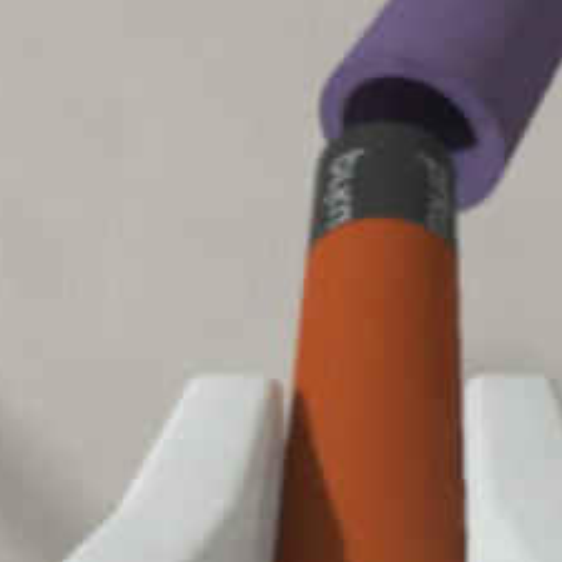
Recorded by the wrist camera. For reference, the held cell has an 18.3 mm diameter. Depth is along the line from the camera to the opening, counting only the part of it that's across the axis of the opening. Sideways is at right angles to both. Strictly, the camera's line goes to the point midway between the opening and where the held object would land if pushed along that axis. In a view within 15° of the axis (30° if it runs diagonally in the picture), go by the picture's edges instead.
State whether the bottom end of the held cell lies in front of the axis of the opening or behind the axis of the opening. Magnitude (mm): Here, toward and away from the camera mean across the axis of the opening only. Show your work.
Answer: Tip at [386, 175], opening at [409, 137]
Gap along the axis ≈ 11.3 mm
Pushed straight in, it lands at [418, 124]
Its miss has a component of 15.8 px toward the viewer
Scale that way ≈ 5.29 px/mm
Offset = 15.8 / 5.29 = 3.0 mm
Final answer: 3.0 mm in front

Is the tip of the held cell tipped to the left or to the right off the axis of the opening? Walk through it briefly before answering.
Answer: Tip at [386, 175]
50 mm back along its center line: [372, 509]
If it were straight, that would be at [192, 477]
The difference has a component of 166.9 px to the right
At about 10.07 px/mm, that's 166.9 / 10.07 = 16.6 mm
Its back end leans asin(16.6 / 50) = 19° that way, so its tip points to the left
Final answer: Left

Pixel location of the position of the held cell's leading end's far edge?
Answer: [360, 222]

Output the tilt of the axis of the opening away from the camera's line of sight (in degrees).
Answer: 44

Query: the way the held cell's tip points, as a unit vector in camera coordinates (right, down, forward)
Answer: [0.00, -0.66, 0.76]

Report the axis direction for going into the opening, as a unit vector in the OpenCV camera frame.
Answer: [0.36, -0.60, 0.71]

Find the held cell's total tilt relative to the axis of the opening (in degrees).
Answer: 21
